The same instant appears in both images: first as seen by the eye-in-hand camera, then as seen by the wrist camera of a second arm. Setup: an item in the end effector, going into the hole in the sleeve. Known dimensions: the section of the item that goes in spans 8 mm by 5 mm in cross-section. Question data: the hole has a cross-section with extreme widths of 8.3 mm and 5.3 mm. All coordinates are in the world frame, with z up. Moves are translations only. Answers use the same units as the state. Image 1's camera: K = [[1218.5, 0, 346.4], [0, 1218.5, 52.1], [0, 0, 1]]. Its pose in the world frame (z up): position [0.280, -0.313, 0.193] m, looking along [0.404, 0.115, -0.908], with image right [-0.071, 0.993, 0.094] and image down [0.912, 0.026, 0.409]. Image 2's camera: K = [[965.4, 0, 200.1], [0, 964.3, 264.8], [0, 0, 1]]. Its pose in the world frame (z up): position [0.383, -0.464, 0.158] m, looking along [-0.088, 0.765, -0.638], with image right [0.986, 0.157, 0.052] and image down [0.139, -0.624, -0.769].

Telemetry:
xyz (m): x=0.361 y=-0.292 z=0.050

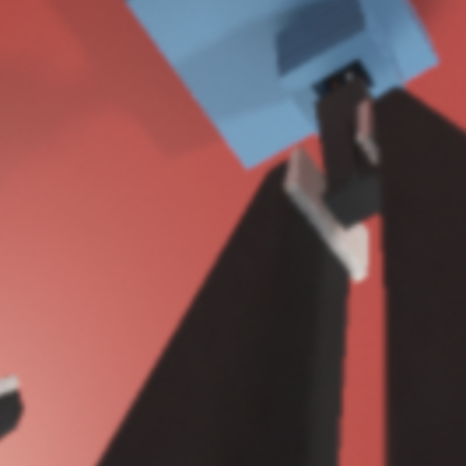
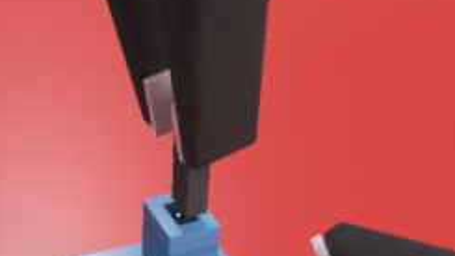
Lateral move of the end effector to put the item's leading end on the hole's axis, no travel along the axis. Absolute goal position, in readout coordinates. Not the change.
x=0.359 y=-0.292 z=0.050
